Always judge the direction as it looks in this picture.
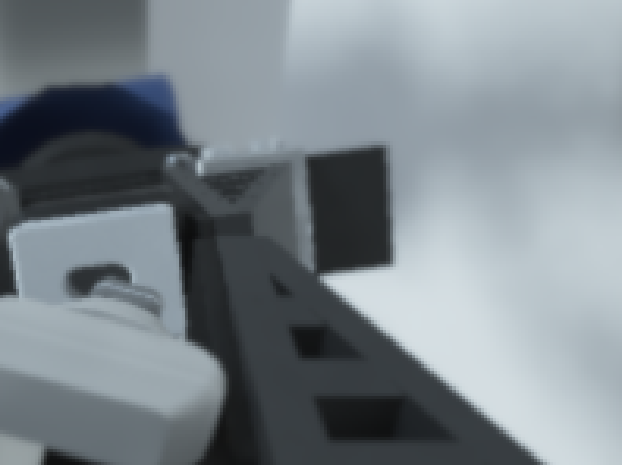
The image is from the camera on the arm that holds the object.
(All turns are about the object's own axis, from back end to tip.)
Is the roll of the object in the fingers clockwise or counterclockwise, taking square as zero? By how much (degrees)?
Clockwise, 13.8 degrees
